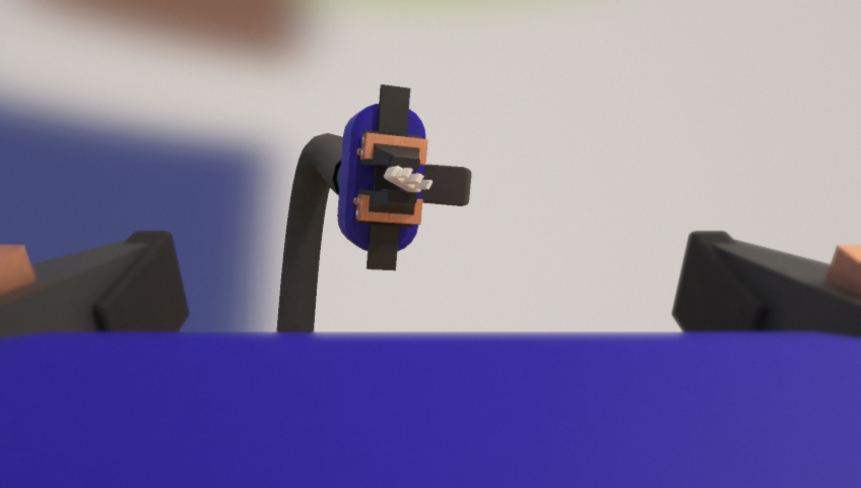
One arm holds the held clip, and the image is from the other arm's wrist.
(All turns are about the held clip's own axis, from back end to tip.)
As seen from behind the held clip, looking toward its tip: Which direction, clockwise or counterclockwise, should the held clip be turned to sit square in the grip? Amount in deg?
Clockwise, 24°

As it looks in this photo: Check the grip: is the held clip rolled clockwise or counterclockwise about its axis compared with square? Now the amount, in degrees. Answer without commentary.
Clockwise, 24°

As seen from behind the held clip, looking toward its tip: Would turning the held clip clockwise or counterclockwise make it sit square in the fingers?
Clockwise
